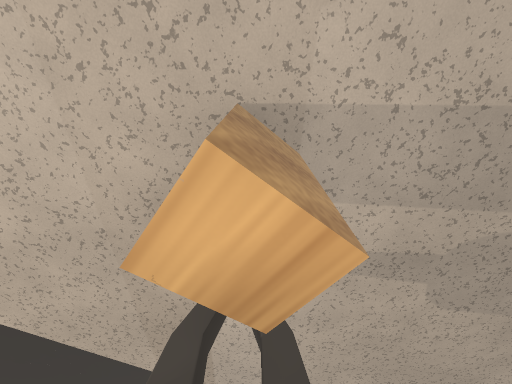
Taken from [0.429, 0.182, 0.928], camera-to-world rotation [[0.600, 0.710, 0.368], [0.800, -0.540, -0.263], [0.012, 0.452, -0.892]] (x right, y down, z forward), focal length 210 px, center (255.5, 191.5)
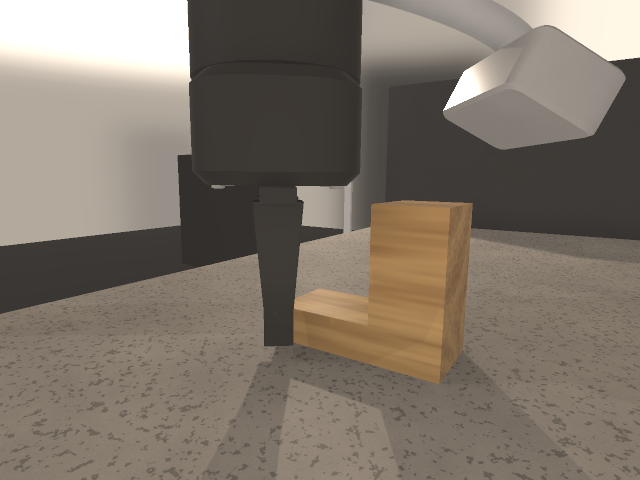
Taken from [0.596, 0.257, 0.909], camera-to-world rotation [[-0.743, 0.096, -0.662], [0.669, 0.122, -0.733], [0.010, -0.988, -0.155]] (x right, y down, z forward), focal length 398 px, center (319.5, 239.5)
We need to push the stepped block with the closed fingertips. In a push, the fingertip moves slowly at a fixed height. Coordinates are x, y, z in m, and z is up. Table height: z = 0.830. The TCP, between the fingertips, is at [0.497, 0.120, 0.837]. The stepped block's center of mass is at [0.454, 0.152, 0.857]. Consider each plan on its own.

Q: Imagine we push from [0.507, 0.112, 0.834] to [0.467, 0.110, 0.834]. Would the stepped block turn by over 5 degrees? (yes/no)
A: yes

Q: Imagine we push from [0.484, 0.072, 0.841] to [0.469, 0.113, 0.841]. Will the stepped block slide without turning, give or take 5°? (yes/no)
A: yes

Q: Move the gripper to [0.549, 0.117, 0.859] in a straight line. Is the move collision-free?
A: Yes
